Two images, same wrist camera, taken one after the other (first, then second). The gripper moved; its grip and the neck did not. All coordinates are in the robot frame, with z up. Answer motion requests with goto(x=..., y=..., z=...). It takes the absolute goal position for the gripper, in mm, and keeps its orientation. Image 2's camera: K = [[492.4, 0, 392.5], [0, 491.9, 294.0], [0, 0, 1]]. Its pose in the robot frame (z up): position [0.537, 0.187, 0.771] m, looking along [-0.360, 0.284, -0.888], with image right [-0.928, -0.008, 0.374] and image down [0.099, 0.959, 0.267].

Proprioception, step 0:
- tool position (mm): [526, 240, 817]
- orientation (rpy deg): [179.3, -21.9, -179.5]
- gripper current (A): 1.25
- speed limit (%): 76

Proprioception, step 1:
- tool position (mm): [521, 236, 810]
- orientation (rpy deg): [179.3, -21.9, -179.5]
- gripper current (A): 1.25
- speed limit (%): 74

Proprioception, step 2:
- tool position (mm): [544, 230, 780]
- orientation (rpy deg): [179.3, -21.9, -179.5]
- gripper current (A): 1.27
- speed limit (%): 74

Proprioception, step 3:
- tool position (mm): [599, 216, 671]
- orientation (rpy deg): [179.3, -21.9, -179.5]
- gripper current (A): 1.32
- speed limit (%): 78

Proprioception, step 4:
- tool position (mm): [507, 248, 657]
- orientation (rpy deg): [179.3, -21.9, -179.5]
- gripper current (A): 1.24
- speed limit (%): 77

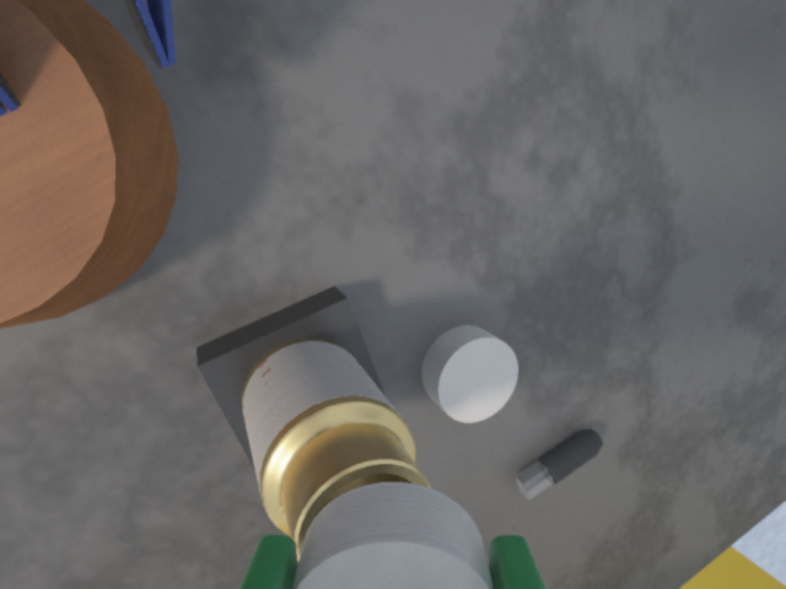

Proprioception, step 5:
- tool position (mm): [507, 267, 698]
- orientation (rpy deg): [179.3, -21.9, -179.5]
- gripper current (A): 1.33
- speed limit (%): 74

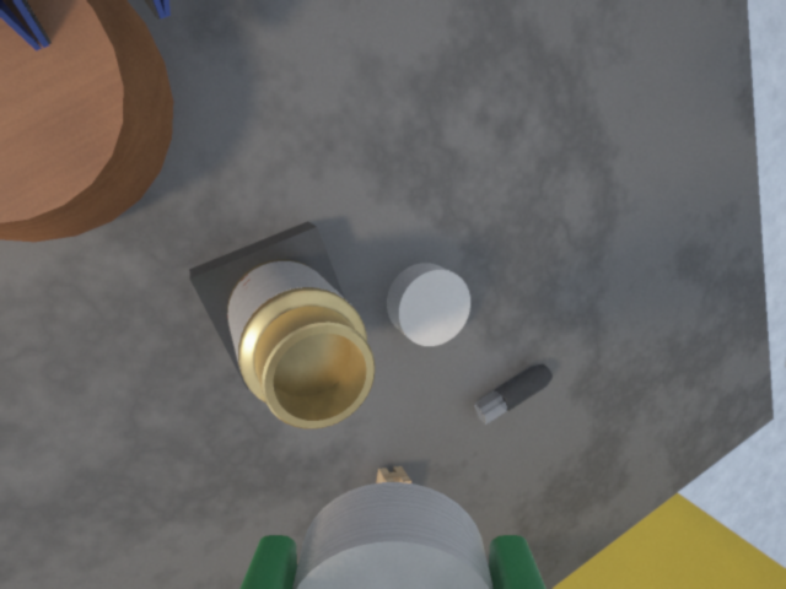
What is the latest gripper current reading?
1.33 A
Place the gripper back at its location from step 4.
goto(x=507, y=248, z=657)
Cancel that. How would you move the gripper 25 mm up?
goto(x=507, y=267, z=723)
